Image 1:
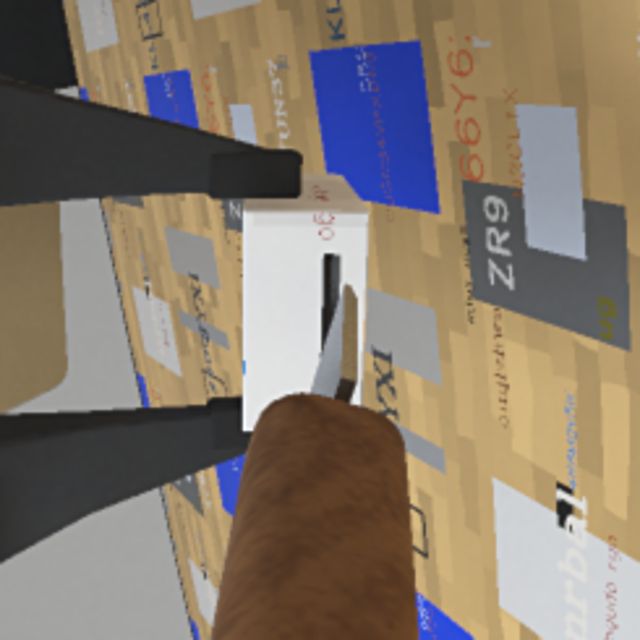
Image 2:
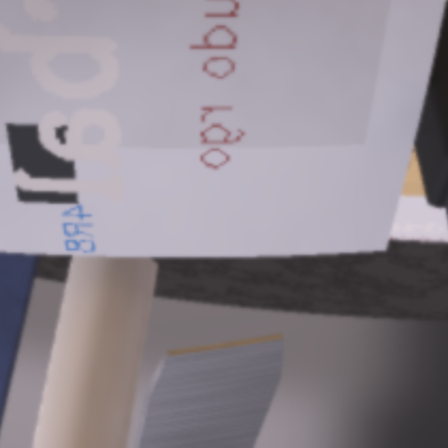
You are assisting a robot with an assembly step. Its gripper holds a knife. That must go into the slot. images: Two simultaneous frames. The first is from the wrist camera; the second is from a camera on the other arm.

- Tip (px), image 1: x=331, y=335
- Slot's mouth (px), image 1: x=330, y=310
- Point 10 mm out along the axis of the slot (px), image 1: x=335, y=326
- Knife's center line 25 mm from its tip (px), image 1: x=325, y=425
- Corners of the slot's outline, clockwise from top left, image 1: x=323, y=253, x=341, y=254, x=337, y=366, x=320, y=365
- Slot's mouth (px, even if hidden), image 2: x=194, y=149
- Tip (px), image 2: x=226, y=345
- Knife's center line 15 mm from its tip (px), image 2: x=206, y=412
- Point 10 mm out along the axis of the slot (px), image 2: x=192, y=218
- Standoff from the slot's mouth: 31.0 mm
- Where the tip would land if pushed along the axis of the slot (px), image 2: x=242, y=166
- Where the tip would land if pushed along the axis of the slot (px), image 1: x=316, y=283
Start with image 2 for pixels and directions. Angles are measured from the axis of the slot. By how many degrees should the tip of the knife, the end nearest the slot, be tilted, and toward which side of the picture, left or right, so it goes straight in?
7° to the left
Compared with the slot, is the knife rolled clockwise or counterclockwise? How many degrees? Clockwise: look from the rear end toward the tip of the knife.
14 degrees clockwise
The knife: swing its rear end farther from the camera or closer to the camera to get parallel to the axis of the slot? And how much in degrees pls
6 degrees farther
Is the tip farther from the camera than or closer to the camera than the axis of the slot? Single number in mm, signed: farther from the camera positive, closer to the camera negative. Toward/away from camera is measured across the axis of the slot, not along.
-2.0
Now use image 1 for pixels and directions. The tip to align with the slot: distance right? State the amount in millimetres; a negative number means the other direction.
2.3
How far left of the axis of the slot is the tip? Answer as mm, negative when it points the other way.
2.3
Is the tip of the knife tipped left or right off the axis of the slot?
Right
